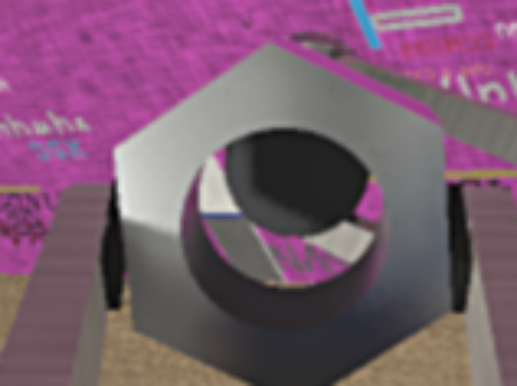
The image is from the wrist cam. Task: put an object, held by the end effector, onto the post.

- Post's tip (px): x=297, y=167
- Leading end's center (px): x=290, y=198
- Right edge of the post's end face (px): x=366, y=167
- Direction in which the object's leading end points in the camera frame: [0.04, -0.20, 0.98]
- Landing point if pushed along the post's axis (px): x=296, y=165
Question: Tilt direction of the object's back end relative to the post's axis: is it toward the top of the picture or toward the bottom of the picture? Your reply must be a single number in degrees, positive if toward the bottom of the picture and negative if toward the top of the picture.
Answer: 0
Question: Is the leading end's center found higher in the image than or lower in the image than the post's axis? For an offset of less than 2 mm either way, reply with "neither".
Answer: neither
